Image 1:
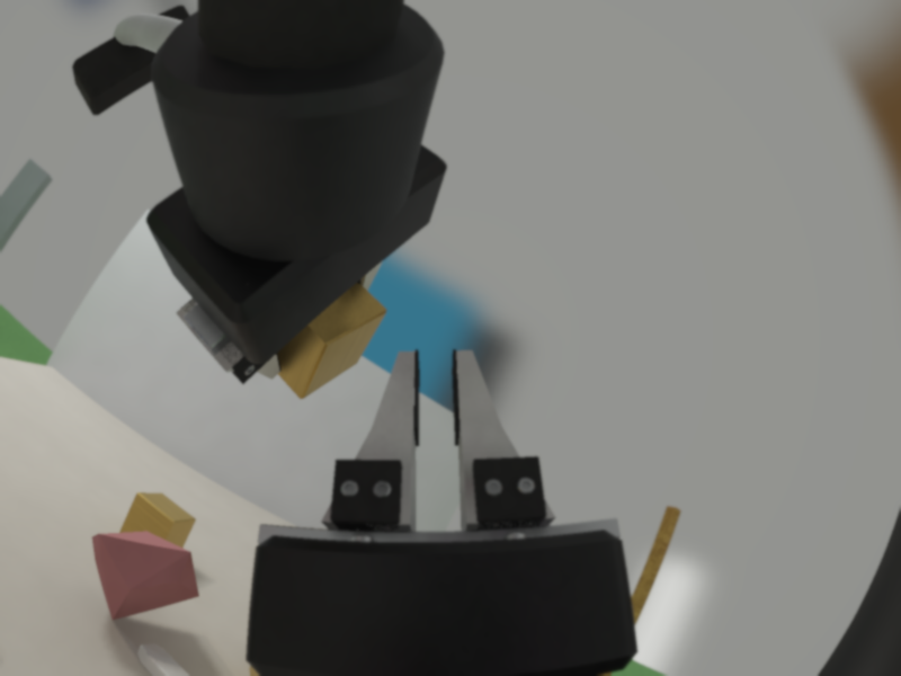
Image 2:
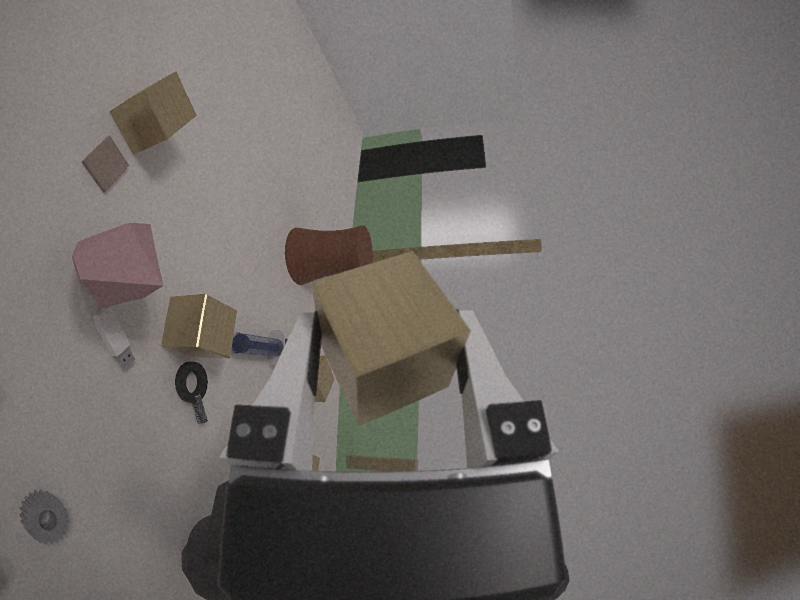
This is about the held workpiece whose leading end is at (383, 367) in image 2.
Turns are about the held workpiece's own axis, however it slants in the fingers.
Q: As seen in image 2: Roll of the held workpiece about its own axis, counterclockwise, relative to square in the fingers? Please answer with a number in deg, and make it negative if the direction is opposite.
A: 25

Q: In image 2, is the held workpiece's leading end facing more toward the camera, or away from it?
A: Away

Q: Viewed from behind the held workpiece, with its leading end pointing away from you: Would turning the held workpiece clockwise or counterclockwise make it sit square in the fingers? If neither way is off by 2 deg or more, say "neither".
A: Clockwise

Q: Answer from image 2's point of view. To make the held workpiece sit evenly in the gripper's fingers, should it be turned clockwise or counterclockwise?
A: Clockwise

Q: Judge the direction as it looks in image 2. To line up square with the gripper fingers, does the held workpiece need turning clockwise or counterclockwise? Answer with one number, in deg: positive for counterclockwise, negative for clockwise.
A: -25
